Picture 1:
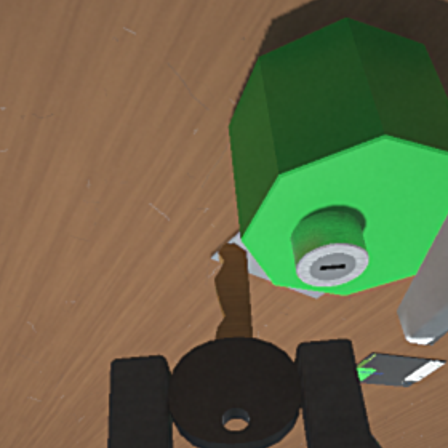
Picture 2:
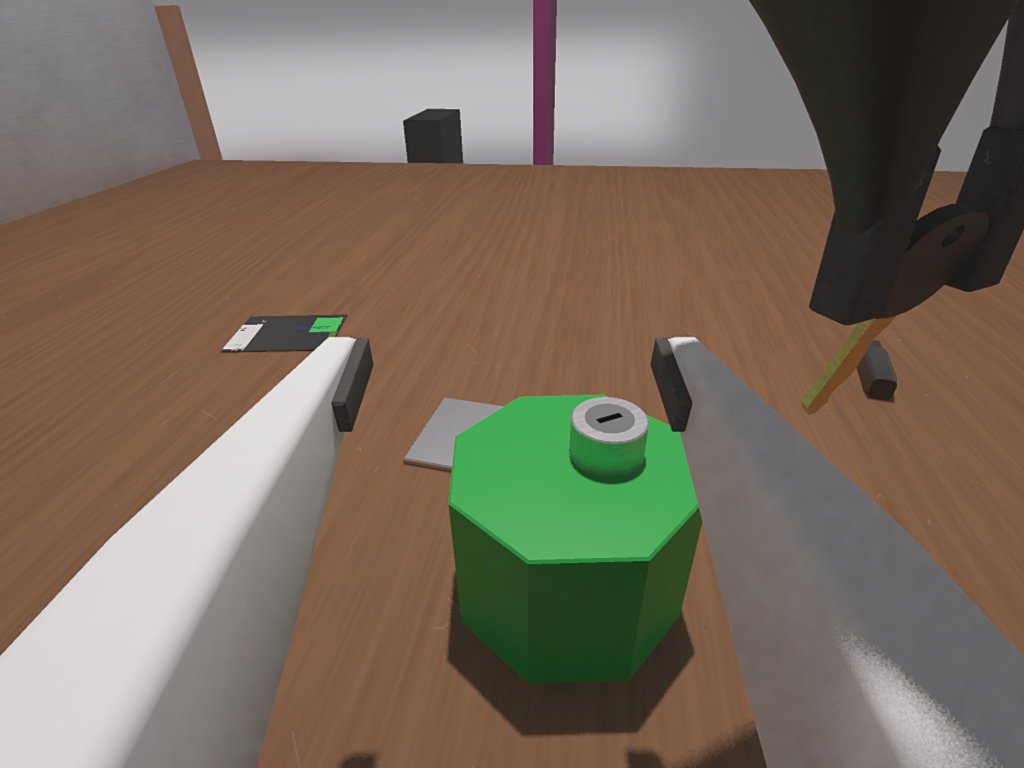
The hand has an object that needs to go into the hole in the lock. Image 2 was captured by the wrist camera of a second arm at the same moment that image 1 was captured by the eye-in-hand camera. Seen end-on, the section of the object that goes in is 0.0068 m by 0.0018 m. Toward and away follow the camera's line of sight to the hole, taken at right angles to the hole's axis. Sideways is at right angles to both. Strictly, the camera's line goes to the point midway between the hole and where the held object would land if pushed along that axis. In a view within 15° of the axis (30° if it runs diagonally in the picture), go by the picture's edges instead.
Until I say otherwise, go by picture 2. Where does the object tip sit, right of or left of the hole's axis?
right
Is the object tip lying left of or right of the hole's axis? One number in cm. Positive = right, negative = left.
+4.3
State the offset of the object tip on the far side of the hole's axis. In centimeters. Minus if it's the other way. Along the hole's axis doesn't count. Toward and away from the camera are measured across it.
-0.3
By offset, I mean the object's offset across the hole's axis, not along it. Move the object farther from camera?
Yes
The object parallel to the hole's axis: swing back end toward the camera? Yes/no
no
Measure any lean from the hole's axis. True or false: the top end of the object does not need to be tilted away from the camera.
False
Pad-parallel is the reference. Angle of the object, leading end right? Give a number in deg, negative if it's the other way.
-2
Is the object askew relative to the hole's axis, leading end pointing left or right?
left
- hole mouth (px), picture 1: (332, 267)
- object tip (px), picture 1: (230, 246)
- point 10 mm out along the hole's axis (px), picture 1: (339, 298)
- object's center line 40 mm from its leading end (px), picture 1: (235, 407)
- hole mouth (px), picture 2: (609, 418)
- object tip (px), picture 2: (808, 410)
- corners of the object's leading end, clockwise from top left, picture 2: (802, 408), (809, 406), (815, 412), (808, 414)
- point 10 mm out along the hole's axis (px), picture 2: (612, 385)
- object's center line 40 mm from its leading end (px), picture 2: (932, 248)
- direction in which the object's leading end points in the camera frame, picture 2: [-0.12, 0.69, 0.71]
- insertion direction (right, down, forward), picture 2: [0.02, 0.84, 0.55]
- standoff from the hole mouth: 1.5 cm
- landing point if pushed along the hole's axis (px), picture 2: (790, 464)
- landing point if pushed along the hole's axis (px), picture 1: (224, 191)
